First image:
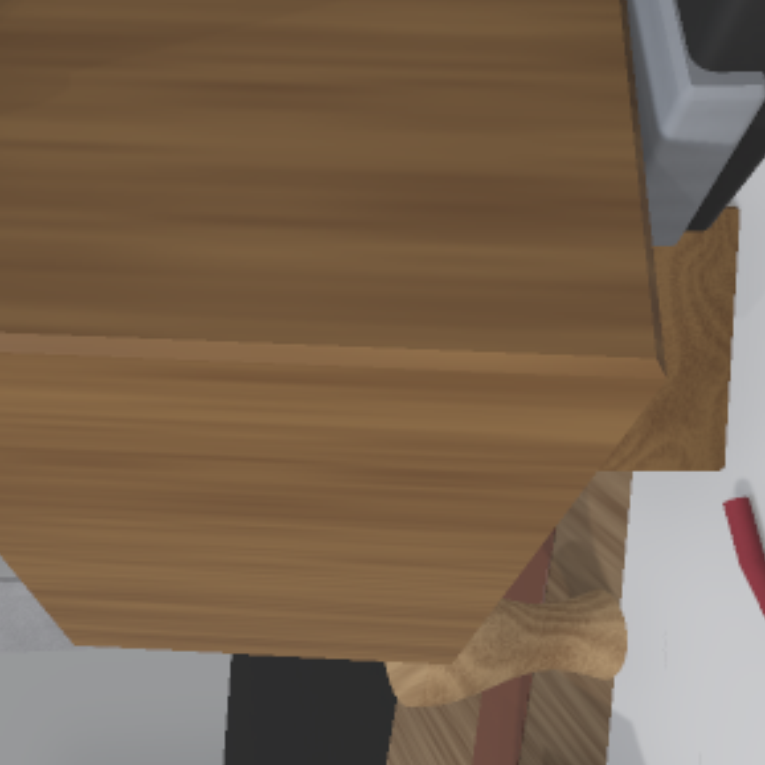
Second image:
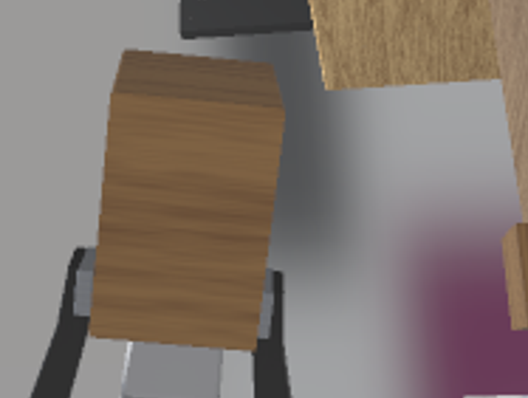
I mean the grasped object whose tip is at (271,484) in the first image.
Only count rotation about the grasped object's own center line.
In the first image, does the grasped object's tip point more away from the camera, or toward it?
away

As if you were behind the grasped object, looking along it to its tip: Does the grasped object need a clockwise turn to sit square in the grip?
no
